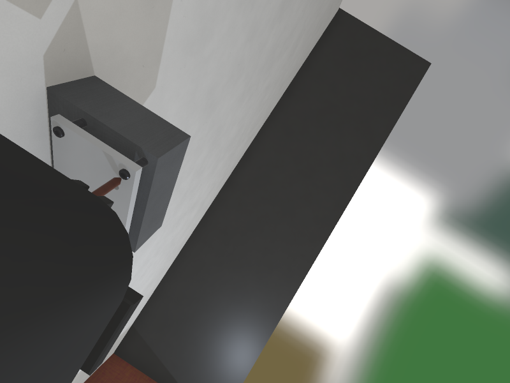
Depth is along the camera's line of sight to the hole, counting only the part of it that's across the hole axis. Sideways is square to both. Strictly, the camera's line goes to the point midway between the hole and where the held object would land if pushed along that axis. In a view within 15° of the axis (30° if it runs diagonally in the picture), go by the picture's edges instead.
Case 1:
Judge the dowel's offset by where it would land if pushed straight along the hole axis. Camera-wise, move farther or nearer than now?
Farther
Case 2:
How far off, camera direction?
8.2 mm too close to the camera.
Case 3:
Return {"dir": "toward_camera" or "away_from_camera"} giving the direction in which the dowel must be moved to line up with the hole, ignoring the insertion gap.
{"dir": "away_from_camera"}
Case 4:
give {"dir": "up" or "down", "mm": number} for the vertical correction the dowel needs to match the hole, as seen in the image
{"dir": "down", "mm": 1.6}
